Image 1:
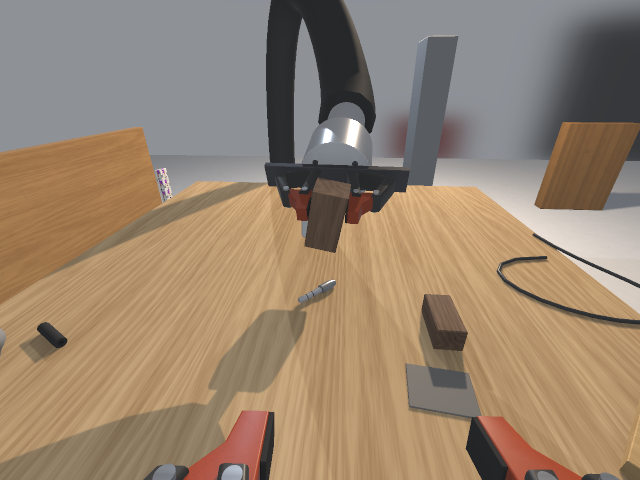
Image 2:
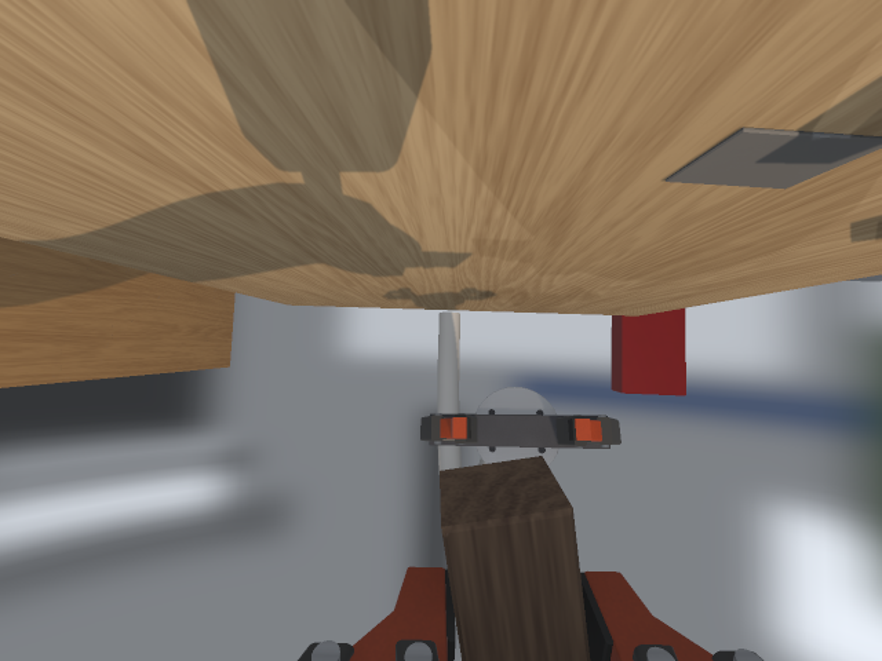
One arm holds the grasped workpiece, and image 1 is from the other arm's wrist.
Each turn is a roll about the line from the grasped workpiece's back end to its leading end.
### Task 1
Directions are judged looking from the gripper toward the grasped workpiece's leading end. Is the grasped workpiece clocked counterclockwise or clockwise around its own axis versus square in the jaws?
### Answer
Counterclockwise

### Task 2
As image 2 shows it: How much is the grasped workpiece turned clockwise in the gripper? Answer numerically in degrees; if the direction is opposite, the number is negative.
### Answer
-10.5

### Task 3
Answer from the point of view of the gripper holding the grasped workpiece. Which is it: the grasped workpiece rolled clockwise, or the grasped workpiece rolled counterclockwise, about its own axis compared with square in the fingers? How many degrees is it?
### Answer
10.5° counterclockwise
